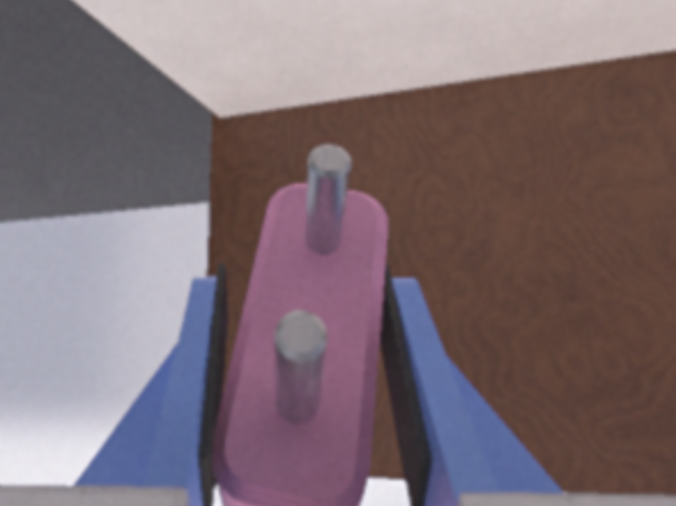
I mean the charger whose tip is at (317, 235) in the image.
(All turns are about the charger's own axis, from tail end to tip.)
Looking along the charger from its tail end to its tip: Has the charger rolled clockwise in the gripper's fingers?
no

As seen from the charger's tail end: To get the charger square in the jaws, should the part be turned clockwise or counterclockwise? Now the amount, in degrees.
11.0° clockwise
